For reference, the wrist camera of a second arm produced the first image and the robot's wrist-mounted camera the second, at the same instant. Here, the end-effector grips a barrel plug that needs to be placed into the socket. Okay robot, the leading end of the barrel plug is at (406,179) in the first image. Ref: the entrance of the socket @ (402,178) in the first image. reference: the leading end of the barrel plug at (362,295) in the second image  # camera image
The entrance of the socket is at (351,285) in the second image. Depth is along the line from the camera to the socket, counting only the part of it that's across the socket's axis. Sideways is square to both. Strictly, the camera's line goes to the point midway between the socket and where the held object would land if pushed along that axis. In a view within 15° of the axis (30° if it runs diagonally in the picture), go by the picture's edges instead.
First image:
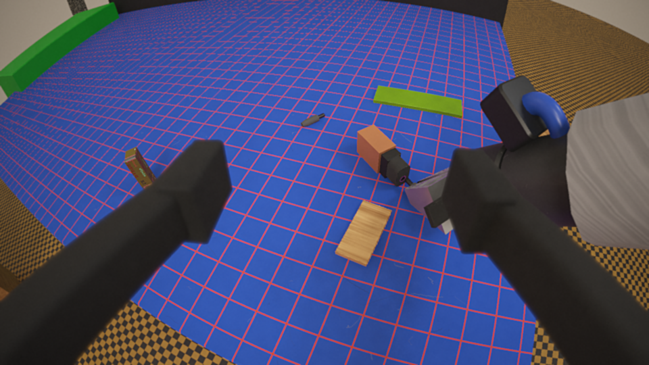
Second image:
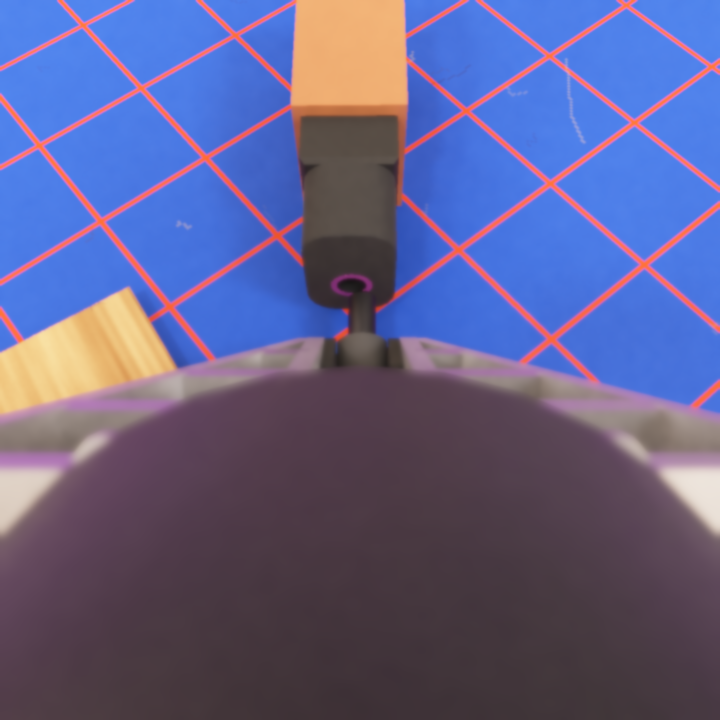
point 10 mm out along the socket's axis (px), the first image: (408,184)
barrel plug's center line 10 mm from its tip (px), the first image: (412,185)
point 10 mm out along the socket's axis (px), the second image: (351,329)
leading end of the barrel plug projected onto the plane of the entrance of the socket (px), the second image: (362,282)
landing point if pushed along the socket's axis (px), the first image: (404,177)

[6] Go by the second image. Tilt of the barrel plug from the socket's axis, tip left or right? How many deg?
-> 0.0°
